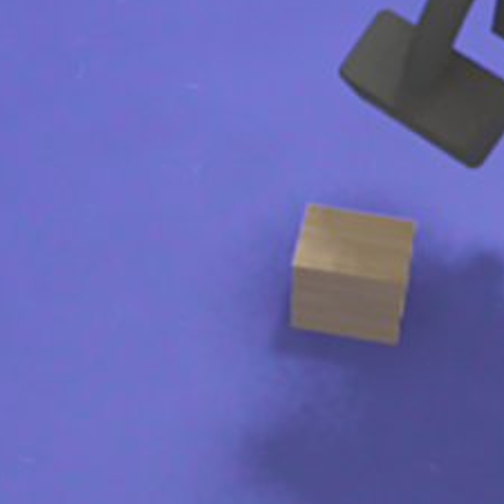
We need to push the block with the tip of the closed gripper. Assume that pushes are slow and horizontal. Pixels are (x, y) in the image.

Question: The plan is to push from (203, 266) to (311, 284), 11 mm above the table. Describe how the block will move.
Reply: It slides along with almost no turn.
